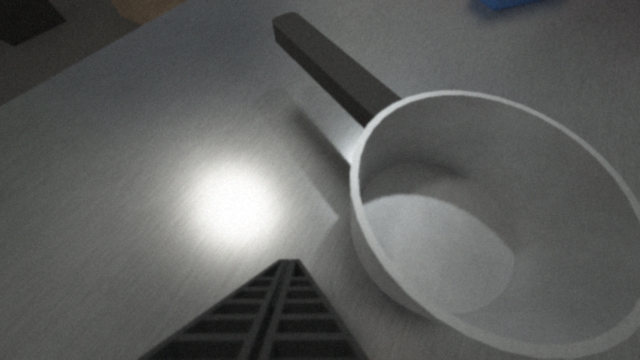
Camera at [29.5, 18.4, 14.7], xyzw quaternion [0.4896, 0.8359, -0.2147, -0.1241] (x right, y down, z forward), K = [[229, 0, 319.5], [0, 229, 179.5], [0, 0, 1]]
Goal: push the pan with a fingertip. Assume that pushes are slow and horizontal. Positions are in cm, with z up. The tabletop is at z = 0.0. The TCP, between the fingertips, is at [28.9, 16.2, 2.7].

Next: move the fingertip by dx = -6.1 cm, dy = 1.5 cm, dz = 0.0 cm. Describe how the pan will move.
It slides, and turns clockwise by about 10° (seen from above).
